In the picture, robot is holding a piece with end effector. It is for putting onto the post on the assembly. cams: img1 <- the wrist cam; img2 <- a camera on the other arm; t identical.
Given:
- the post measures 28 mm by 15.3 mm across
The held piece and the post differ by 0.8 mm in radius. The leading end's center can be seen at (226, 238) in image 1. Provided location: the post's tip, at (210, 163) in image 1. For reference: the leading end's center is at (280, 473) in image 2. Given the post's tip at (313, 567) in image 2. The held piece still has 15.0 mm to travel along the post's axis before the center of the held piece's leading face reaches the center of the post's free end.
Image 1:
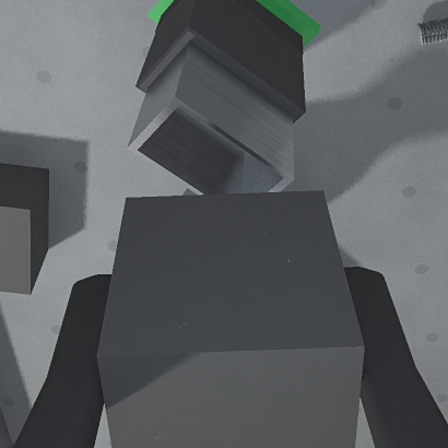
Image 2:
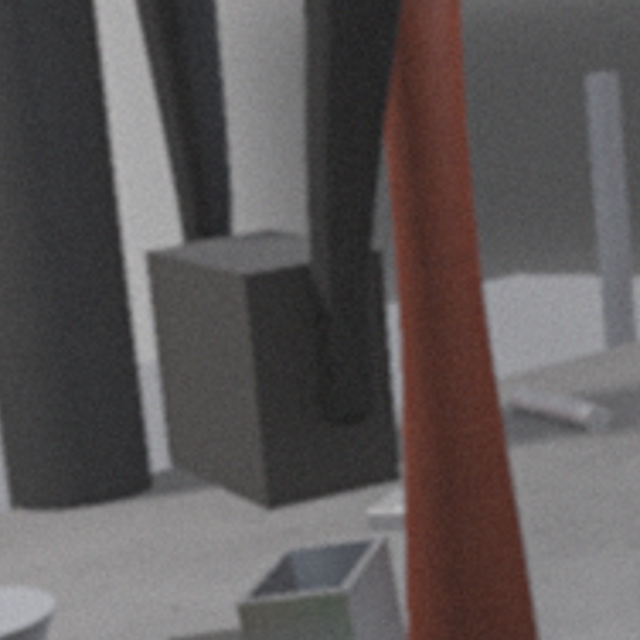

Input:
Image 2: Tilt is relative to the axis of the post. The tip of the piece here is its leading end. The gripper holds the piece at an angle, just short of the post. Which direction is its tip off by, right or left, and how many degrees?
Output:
Left, 6 degrees
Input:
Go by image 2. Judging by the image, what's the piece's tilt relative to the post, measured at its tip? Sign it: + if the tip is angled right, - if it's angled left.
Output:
-6°
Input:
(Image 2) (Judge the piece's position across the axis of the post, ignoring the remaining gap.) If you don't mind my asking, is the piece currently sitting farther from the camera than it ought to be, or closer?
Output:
closer
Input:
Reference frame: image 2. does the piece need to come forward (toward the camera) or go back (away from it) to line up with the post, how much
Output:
back, 5.1 mm
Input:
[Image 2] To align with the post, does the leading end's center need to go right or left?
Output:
Right
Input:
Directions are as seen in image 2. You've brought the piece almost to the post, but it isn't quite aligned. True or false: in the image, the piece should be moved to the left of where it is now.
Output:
False
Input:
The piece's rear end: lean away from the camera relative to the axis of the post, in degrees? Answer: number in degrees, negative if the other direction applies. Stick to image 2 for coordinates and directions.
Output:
-4
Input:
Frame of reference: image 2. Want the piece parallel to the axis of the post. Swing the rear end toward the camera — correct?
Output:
No
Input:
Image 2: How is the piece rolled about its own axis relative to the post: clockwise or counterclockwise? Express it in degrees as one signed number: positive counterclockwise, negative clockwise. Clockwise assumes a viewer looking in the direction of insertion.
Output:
40
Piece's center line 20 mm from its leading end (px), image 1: (229, 337)
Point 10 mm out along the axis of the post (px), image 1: (205, 200)
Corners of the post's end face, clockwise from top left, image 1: (174, 96), (294, 179), (242, 224), (126, 148)
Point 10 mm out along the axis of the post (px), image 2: (299, 498)
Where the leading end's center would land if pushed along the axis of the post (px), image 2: (302, 579)
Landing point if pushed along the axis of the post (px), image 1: (232, 180)
